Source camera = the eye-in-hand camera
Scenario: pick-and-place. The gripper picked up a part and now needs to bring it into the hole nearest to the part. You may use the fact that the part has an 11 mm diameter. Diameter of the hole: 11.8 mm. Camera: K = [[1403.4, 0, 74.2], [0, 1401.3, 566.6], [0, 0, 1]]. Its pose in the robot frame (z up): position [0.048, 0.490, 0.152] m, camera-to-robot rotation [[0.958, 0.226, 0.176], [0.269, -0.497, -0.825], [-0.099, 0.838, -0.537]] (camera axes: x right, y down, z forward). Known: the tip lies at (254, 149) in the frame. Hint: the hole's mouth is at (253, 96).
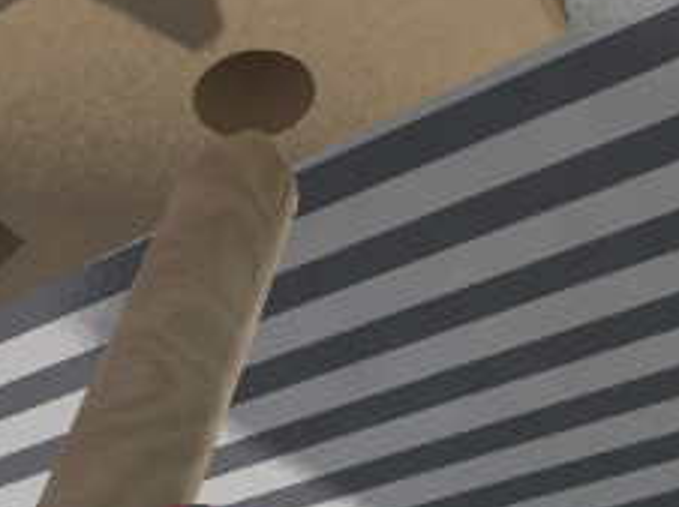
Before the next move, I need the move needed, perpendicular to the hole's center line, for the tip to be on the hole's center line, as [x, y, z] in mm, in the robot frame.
[0.2, 0.1, 0.0]

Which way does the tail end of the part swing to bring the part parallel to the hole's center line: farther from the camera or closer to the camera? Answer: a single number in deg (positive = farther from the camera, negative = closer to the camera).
16

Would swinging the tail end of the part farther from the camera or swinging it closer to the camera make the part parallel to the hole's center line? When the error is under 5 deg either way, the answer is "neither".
farther

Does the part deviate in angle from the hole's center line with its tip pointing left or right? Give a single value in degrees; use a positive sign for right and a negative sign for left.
15

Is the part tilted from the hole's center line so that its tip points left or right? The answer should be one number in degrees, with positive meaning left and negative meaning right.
-15

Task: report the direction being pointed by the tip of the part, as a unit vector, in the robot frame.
[0.22, -0.04, -0.97]

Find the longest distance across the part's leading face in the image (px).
46 px

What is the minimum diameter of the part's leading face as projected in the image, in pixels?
39 px

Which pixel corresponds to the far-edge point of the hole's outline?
(256, 138)

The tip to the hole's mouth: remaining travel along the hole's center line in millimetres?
6.6 mm

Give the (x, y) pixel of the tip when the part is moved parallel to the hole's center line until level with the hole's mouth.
(251, 96)

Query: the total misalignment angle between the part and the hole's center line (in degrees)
22 deg
